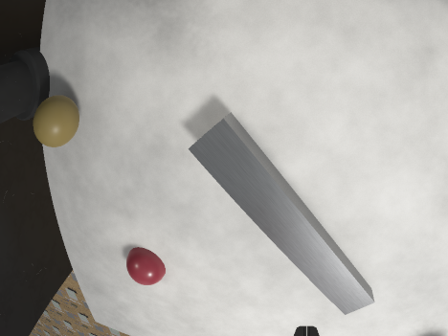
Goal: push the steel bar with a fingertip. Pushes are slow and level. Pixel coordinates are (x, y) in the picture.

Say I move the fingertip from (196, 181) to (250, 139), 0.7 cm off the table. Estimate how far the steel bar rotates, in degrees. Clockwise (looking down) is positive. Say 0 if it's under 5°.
18
